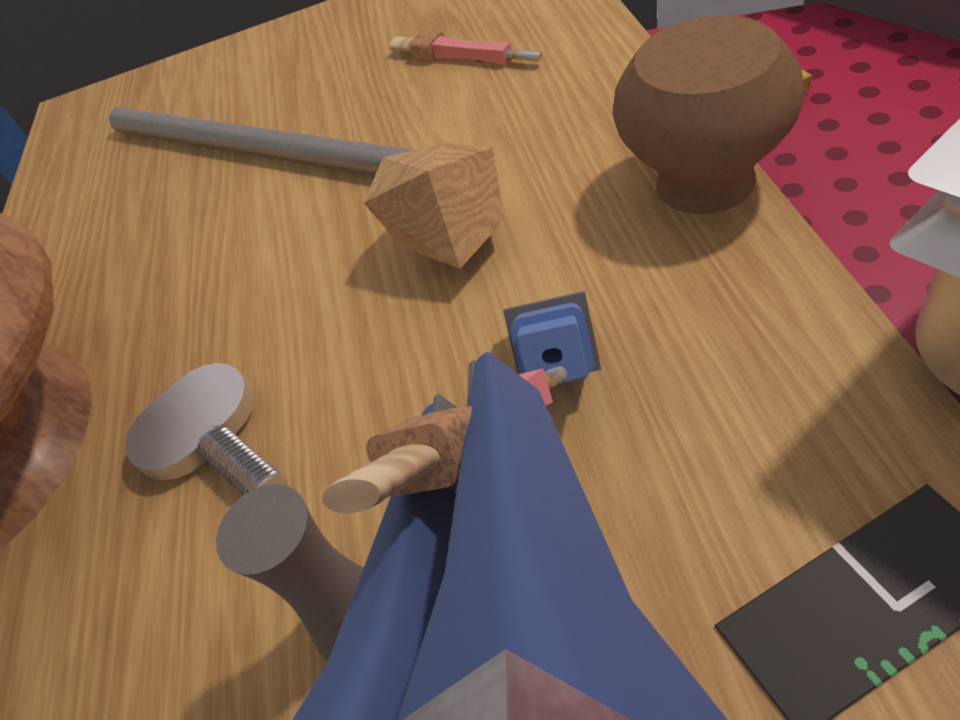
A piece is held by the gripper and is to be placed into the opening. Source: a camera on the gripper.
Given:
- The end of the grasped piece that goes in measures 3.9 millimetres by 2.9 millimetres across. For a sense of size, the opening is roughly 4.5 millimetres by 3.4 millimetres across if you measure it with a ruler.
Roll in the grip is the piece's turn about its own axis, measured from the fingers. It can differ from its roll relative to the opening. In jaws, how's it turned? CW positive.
+26°
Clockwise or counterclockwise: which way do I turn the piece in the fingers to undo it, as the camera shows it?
counterclockwise
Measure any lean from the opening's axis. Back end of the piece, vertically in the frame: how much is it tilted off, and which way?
2°, down
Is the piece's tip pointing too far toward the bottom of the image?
No
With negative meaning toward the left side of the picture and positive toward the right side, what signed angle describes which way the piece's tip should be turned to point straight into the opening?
-19°
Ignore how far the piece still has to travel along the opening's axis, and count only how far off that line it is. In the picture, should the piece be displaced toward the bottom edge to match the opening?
No
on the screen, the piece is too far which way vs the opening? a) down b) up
a
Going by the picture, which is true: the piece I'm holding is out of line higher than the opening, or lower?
lower
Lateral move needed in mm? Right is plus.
-1.0 mm
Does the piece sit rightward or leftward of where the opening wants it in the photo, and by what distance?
Rightward, 1.0 mm
